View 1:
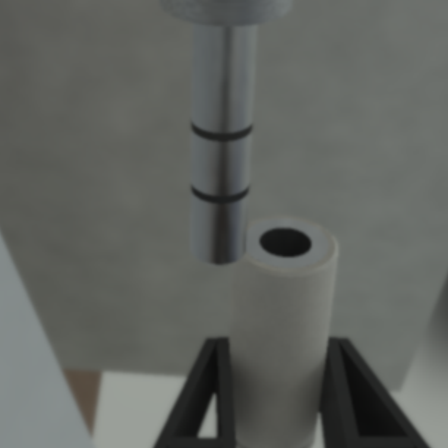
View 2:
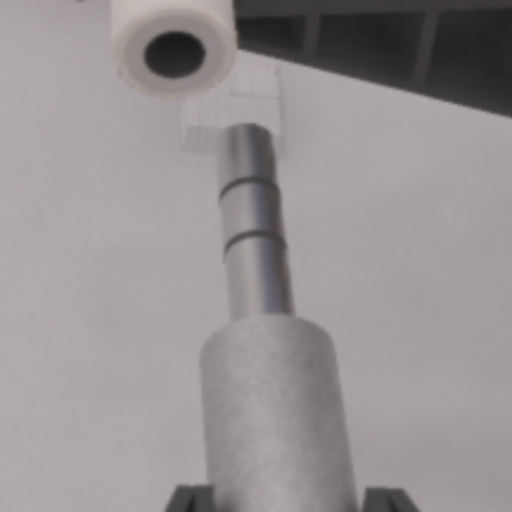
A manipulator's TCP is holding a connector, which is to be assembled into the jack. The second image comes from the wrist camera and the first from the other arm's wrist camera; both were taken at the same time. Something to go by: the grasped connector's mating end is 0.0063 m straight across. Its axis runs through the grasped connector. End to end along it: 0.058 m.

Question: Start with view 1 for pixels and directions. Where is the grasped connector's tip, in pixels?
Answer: x=217, y=254
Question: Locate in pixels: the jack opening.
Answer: x=285, y=242
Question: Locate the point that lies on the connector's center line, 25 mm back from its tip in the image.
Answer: x=224, y=51
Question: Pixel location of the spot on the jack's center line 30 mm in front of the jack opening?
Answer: x=304, y=10
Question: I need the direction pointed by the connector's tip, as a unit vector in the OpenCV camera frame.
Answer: [0.00, 0.84, 0.54]
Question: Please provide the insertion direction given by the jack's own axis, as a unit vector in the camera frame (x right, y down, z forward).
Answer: [0.00, 0.84, 0.54]
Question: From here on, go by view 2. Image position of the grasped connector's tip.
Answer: x=243, y=138
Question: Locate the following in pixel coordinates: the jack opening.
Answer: x=174, y=55
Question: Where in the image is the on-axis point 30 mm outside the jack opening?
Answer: x=187, y=268
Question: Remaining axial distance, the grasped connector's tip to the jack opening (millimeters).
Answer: 3.6 mm
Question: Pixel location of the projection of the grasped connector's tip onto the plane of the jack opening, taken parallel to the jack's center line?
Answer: x=241, y=116
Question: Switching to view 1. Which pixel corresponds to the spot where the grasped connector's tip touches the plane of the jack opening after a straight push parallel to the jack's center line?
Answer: x=217, y=279
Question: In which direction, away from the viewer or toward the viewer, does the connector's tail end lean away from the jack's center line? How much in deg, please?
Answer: 0°
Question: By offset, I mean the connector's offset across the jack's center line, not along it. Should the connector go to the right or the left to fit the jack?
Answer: It should go to the right.
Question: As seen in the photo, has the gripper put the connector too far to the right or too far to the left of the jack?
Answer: It has put it too far to the left.
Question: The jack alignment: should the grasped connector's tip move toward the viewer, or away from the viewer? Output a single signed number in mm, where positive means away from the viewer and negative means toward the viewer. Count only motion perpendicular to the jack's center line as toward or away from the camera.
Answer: 8.4
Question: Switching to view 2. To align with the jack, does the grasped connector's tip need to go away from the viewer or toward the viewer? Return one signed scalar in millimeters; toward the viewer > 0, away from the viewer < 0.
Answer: 9.5
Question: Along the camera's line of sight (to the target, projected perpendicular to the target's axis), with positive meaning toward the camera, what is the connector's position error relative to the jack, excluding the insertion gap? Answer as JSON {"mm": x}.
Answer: {"mm": -9.5}
